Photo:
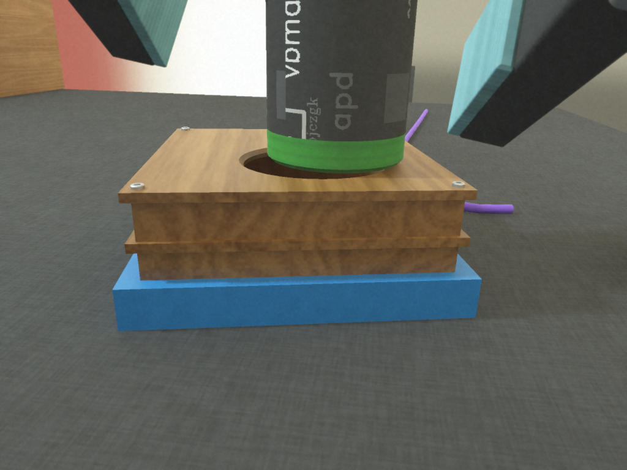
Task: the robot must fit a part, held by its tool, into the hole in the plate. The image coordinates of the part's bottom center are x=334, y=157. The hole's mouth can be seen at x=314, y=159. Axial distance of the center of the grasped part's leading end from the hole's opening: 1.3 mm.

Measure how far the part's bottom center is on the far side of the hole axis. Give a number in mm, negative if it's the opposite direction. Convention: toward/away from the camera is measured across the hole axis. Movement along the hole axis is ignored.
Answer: 0

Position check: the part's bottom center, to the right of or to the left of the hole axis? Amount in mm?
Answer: right, 9 mm

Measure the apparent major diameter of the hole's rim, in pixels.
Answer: 142 px

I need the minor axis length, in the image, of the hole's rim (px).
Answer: 32 px

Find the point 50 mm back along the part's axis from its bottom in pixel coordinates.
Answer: x=339, y=41

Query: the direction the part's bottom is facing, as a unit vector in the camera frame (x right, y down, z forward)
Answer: [-0.02, 0.93, 0.37]

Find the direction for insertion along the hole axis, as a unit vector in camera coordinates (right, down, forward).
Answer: [-0.02, 0.93, 0.37]

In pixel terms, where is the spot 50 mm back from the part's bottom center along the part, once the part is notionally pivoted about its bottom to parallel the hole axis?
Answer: x=339, y=41

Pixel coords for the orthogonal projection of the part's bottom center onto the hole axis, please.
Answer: x=314, y=156

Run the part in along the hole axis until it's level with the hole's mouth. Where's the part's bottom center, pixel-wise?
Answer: x=334, y=160
